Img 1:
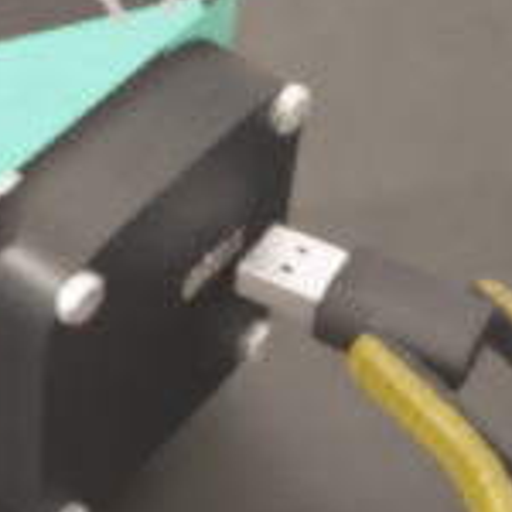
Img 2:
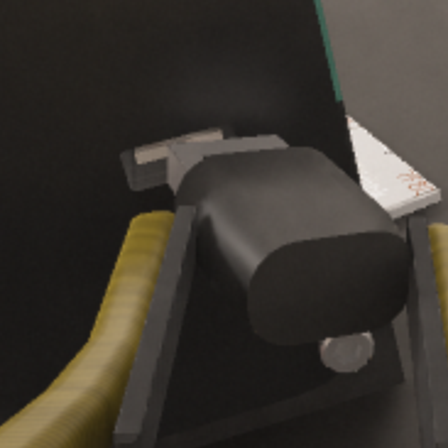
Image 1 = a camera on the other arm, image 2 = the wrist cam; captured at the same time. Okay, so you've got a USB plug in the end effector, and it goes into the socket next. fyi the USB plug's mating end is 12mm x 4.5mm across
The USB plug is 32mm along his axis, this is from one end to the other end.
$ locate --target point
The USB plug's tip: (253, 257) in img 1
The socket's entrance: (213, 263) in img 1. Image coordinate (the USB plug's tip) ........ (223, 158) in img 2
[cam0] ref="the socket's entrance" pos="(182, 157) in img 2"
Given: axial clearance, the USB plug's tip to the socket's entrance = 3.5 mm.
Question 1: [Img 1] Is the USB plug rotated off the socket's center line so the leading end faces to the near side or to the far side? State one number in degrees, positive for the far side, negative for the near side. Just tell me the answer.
-6
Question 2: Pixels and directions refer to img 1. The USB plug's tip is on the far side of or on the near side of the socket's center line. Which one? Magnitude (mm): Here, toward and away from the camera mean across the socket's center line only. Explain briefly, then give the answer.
Img 1: leading end at (253, 257), socket at (213, 263)
Img 2: leading end at (223, 158), socket at (182, 157)
Let g be the gap along the axis, d the offset away from img 1's camera, and s the offset downward in img 1
s ≈ -3.7 mm
In img 1 it looks 4.1 mm out along the axis: 0.94 g + 0.34 d = 4.1
In img 2 it looks 4.3 mm across the axis (right is positive): 0.7 d - 0.71 s = 4.3
Solving: g = 3.5 mm, d = 2.4 mm
Final answer: 2.4 mm to the far side
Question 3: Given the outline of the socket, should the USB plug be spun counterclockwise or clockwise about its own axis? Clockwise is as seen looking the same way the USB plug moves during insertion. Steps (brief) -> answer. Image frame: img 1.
Across its leading end, its midline runs from (250, 270) to (256, 243)
Matched to the socket, that would run from (252, 267) to (254, 246)
So it's rolled about 15° clockwise
Final answer: counterclockwise
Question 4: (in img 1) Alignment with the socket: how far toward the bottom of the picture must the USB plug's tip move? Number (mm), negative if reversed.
3.7
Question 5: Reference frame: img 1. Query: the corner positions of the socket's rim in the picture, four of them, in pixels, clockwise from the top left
(186, 278), (242, 225), (239, 248), (183, 301)
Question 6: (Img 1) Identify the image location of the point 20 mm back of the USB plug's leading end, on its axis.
(389, 313)
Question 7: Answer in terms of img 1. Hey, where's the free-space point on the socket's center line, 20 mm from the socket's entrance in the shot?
(332, 341)
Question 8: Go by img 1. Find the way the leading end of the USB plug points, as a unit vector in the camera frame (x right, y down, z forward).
[-0.87, -0.35, 0.34]
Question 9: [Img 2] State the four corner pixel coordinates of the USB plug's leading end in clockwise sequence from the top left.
(167, 143), (277, 133), (276, 172), (167, 184)
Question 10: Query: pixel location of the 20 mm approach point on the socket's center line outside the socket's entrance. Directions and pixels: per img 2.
(191, 244)
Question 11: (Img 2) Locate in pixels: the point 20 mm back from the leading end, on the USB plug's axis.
(283, 229)
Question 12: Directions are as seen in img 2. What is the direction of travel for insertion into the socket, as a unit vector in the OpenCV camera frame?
[-0.24, -0.33, 0.92]
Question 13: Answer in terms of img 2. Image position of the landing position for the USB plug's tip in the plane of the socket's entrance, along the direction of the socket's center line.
(220, 145)
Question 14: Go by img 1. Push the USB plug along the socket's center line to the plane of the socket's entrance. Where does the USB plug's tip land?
(233, 243)
